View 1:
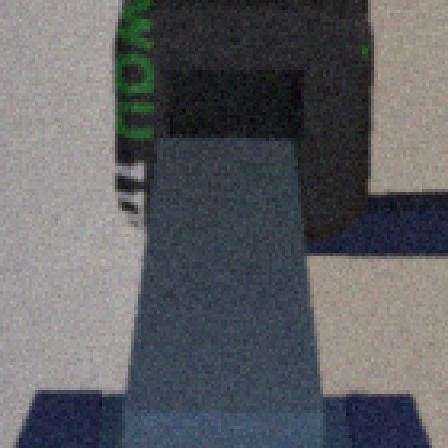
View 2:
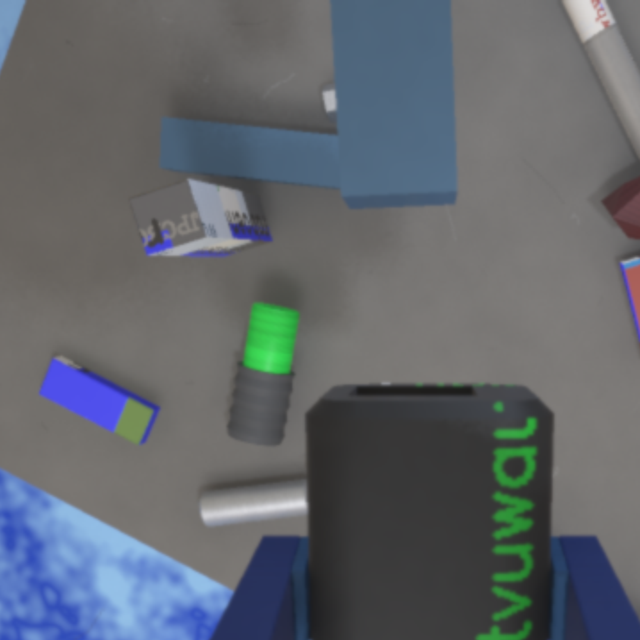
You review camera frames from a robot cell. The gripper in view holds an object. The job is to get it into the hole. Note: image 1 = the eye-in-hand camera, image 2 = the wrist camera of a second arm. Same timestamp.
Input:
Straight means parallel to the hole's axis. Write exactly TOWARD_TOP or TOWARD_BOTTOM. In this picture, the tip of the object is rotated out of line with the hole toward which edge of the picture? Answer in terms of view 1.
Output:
TOWARD_TOP

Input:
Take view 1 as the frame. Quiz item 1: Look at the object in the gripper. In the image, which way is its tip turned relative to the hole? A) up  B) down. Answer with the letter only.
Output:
A

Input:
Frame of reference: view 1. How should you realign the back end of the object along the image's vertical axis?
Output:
Tilt it up

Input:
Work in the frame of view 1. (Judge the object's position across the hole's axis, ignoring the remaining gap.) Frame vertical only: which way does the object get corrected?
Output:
Toward the top

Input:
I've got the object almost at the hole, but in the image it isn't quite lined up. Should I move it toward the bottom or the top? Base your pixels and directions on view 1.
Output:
top

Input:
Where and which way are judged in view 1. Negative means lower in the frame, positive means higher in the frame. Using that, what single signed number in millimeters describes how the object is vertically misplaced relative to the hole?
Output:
-2 mm

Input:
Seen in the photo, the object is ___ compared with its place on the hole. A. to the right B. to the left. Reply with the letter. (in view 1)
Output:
B
